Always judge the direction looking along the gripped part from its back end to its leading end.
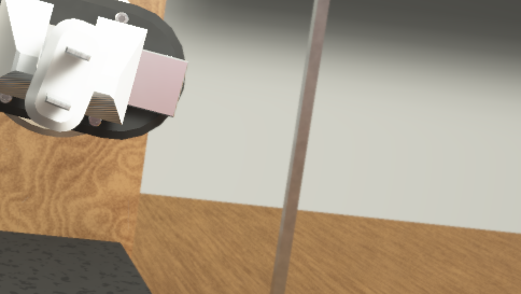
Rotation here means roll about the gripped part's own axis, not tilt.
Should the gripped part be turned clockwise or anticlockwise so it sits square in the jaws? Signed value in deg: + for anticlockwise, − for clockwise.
-7
